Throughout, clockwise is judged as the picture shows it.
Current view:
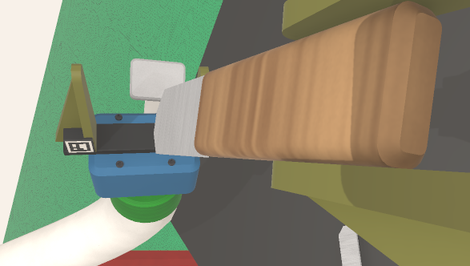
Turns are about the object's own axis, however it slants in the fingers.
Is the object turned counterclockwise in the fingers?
No
